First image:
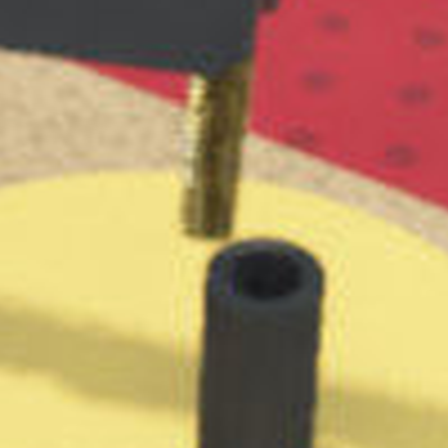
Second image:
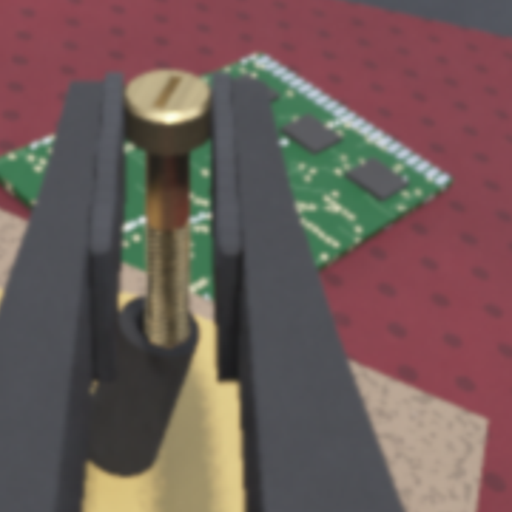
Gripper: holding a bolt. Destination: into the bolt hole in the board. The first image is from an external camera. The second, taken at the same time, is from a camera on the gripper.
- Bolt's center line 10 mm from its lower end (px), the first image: [221, 90]
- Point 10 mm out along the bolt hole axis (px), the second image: [187, 246]
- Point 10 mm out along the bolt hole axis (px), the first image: [272, 156]
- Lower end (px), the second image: [168, 332]
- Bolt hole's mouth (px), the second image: [160, 325]
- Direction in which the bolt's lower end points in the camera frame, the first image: [-0.13, 0.88, 0.46]
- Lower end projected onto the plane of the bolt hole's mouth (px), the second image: [160, 355]

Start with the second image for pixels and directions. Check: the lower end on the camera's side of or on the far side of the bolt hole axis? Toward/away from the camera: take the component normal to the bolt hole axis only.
Camera's side

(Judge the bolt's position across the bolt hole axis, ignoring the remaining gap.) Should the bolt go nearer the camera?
No
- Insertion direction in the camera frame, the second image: [-0.25, 0.85, 0.46]
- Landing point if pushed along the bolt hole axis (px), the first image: [204, 265]
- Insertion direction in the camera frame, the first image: [-0.09, 0.73, 0.67]
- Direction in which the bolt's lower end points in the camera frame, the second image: [0.00, 0.88, 0.47]

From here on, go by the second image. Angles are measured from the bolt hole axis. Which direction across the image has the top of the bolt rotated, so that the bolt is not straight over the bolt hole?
Left

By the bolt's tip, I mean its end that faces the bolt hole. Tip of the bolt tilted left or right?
Right
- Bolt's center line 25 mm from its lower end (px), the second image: [167, 104]
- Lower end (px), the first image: [206, 231]
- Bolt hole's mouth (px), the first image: [265, 275]

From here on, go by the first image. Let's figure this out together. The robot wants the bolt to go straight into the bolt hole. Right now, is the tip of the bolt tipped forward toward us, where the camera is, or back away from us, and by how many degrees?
Forward toward us, 15 degrees.

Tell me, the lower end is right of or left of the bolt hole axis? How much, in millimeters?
Left, 4 mm

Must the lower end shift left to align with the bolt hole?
No

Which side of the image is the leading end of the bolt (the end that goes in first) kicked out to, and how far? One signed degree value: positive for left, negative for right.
3°

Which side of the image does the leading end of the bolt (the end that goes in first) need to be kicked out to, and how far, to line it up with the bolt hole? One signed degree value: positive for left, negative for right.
-3°
